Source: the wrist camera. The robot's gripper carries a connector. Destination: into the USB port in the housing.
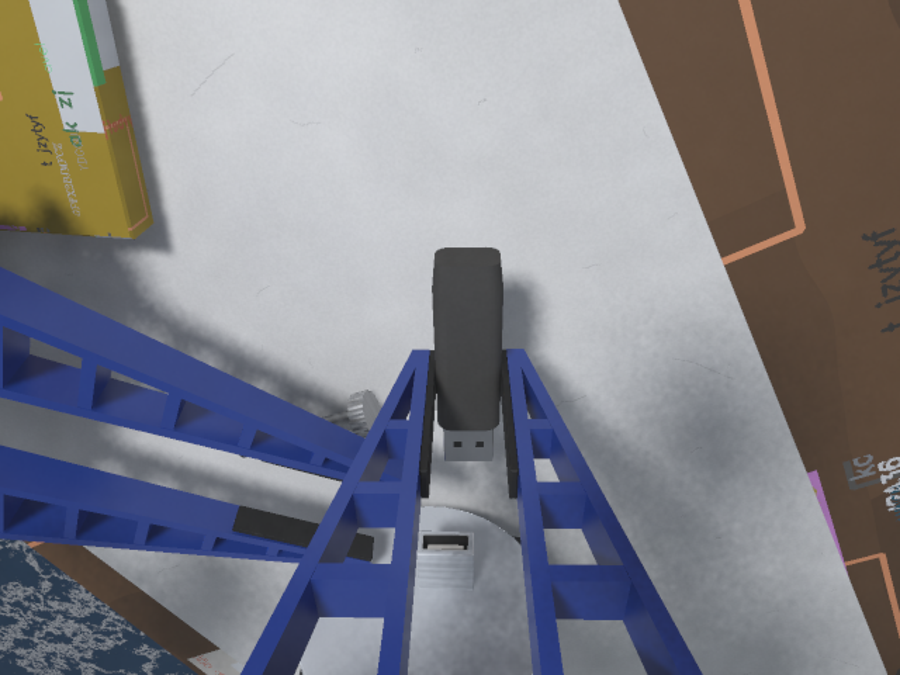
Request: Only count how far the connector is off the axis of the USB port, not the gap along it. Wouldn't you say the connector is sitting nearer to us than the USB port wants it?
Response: No
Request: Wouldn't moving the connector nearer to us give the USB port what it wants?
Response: Yes
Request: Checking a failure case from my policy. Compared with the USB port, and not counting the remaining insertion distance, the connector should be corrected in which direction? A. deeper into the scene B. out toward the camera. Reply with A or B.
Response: B
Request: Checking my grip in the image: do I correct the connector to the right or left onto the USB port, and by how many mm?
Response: Left, 6.5 mm
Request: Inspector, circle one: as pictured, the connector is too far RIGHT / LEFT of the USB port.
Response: Right
